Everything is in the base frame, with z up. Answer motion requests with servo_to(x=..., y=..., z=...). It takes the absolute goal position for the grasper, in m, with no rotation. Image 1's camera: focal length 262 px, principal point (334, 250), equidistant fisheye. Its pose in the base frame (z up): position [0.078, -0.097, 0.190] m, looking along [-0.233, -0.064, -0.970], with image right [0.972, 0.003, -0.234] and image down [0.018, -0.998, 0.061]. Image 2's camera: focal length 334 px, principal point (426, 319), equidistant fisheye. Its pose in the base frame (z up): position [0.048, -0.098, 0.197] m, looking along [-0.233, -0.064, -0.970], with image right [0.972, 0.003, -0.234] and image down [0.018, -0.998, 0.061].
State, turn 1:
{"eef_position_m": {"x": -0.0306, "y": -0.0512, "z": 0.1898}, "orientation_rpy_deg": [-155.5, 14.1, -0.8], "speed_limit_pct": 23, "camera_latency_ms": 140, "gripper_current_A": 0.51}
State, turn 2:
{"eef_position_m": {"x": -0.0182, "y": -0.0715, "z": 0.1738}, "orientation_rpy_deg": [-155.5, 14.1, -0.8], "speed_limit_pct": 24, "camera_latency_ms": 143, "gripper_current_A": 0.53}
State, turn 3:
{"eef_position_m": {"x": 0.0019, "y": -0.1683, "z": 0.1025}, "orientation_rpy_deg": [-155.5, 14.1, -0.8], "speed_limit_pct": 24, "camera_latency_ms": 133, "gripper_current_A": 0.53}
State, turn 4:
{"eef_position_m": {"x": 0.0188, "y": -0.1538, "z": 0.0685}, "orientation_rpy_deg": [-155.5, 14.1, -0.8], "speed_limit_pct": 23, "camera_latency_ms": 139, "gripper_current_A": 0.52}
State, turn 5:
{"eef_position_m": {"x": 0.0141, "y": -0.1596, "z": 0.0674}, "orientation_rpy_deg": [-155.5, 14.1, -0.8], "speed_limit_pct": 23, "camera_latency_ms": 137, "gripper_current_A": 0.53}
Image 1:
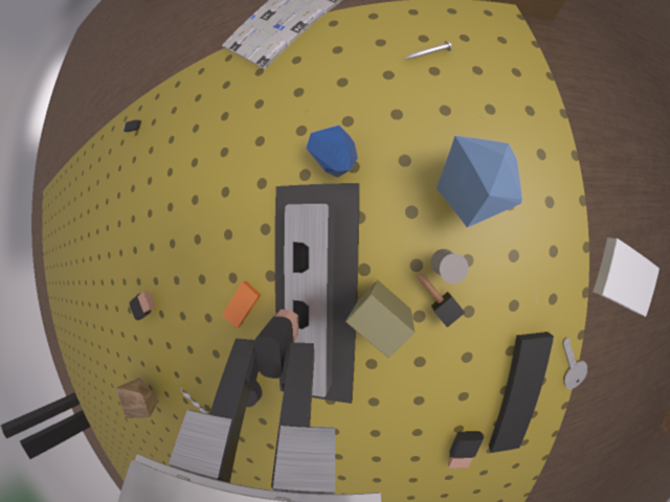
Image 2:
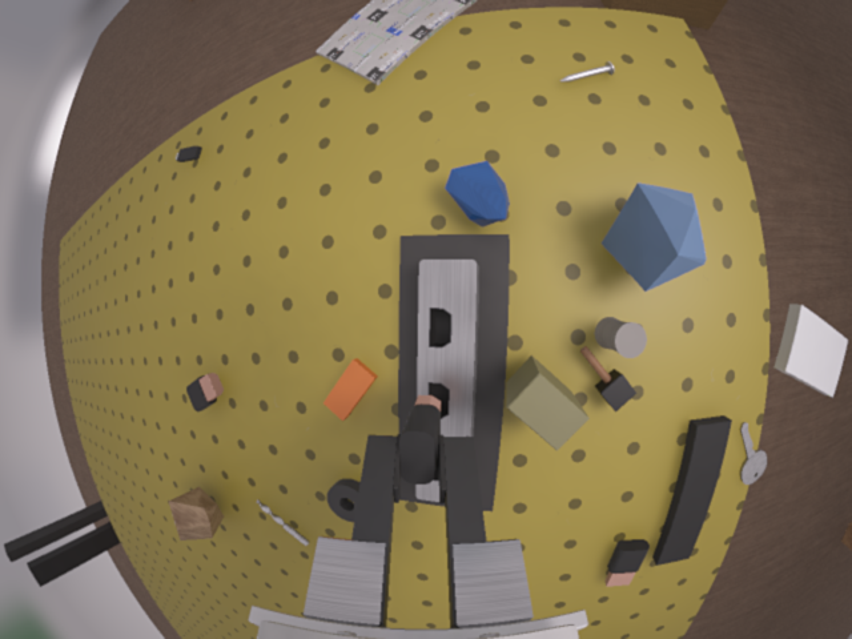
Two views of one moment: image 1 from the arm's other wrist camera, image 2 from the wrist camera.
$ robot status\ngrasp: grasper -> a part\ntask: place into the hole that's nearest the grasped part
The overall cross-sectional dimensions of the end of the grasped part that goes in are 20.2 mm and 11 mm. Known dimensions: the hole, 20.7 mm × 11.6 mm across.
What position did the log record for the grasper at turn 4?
{"x": 0.0188, "y": -0.1538, "z": 0.0685}
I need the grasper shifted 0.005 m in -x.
servo_to(x=0.0091, y=-0.1596, z=0.0674)
